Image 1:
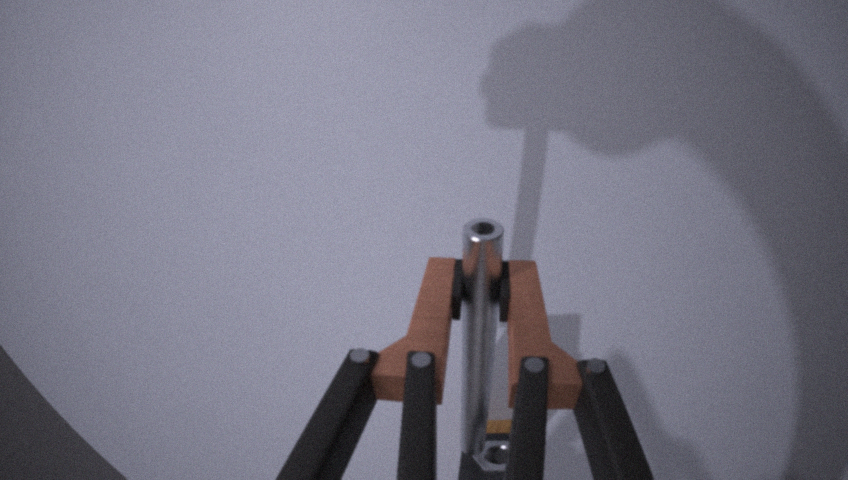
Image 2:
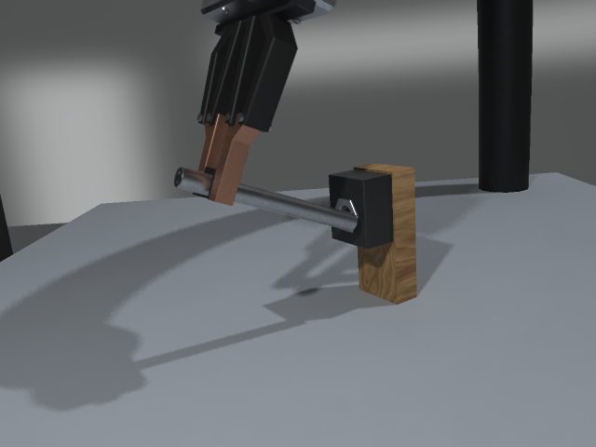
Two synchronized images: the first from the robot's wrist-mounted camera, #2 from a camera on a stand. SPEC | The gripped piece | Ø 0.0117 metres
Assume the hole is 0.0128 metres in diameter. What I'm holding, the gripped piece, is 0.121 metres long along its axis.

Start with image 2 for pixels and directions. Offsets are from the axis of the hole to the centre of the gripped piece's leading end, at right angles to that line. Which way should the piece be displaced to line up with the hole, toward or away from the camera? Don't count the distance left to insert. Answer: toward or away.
away

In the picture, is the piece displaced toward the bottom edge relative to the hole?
Yes

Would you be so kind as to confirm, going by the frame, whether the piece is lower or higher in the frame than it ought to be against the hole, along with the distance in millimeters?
Lower, 5.5 mm

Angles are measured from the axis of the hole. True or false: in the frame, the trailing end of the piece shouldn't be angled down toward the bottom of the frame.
False

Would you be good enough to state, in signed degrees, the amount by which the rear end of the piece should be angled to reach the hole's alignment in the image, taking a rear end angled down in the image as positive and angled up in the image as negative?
+23°

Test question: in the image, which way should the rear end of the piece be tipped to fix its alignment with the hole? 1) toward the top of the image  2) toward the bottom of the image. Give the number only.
2

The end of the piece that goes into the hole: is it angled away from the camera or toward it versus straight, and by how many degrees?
Away from the camera, 4°
